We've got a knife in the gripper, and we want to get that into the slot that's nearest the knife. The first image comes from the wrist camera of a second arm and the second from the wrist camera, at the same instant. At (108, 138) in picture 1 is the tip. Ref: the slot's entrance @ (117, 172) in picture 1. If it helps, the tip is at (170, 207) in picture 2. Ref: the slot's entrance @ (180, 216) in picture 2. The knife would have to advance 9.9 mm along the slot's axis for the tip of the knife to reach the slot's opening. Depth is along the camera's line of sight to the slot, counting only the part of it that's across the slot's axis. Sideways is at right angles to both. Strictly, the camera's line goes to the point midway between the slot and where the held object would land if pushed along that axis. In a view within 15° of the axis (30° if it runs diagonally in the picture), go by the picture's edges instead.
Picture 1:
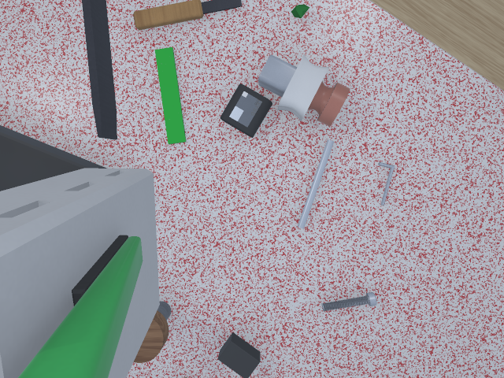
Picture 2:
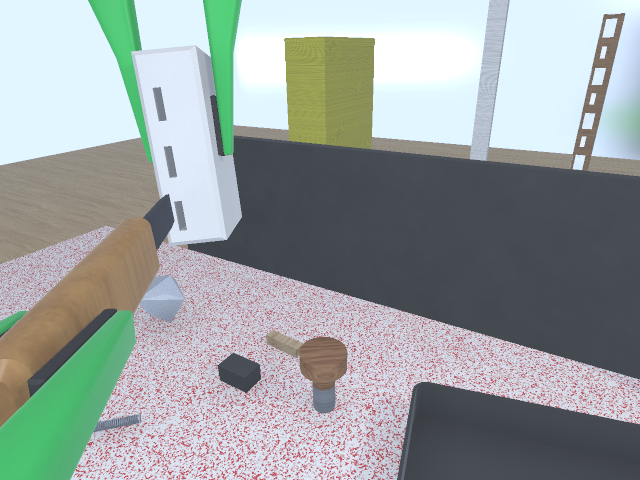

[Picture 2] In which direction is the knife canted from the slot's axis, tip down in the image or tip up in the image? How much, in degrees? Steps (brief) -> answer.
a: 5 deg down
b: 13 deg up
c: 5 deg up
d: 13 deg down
Tip at (170, 207)
50 mm back along its center line: (129, 261)
If it were straight, that would be at (110, 244)
The difference has a component of 18.4 px down in the image
At about 3.9 px/mm, that's 18.4 / 3.9 = 4.7 mm
Its rear end leans asin(4.7 / 50) = 5° that way, so its tip points up in the image
So: c
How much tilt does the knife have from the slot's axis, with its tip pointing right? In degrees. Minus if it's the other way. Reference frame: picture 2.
-4
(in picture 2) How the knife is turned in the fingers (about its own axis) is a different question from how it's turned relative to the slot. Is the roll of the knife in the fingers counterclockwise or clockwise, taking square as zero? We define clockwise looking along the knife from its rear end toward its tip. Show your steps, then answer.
Across its tip, its midline runs from (167, 194) to (173, 221)
Square in the fingers, that would run from (169, 194) to (171, 221)
So it's rolled about 6° counterclockwise
So: Counterclockwise
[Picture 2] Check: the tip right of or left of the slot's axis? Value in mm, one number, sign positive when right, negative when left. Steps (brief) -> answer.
Tip at (170, 207), slot at (180, 216)
Gap along the axis ≈ 9.9 mm
Pushed straight in, it lands at (178, 203)
Its miss has a component of 1.4 px left
Scale that way ≈ 2.64 px/mm
Offset = 1.4 / 2.64 = 0.5 mm
So: -0.5
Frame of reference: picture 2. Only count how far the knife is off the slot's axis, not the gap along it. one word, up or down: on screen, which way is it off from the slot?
up
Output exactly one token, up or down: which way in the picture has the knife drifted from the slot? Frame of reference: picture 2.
up
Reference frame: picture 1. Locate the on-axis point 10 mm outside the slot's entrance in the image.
(115, 137)
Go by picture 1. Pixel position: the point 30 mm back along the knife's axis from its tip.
(96, 20)
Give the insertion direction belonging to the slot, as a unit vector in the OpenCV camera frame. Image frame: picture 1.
[-0.01, 0.98, 0.19]
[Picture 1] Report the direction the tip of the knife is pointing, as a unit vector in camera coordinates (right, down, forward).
[0.06, 0.99, 0.09]
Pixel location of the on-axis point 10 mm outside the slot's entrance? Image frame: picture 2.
(173, 221)
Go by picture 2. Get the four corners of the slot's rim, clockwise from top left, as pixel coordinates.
(174, 201), (181, 200), (187, 230), (179, 230)
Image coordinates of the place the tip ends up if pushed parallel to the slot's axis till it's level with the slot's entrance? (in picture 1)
(110, 175)
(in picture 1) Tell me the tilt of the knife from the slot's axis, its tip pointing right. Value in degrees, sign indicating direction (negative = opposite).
1
